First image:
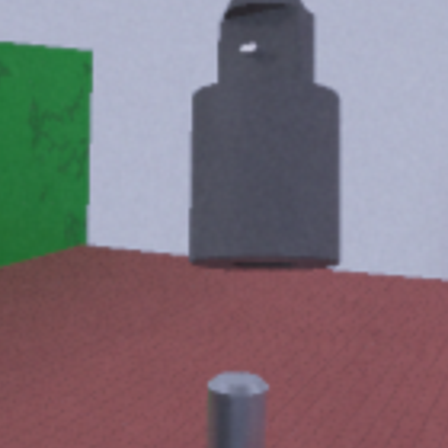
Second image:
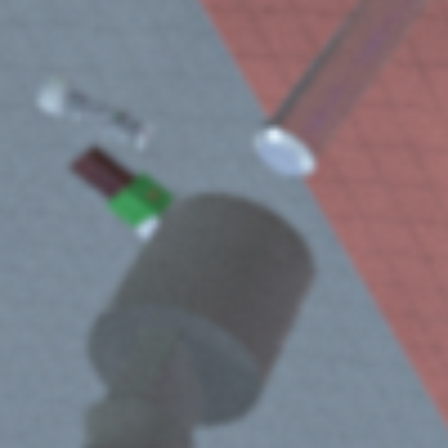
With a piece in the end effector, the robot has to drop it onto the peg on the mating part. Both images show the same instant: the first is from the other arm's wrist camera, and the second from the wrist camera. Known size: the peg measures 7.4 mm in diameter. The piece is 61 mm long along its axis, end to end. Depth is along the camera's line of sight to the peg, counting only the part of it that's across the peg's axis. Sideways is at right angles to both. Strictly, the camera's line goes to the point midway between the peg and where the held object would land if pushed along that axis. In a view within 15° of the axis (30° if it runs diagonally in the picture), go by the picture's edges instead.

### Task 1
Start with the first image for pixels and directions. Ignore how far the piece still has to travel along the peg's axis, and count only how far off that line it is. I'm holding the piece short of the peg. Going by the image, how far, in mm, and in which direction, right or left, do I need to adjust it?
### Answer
3 mm, left
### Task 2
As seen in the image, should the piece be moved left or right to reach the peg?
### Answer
Left
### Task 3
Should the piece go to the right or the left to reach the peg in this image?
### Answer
The left
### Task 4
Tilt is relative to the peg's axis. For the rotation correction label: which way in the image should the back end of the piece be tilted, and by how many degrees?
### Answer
Right, 2°
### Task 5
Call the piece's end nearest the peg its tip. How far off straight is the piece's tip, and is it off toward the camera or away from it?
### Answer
15°, toward the camera
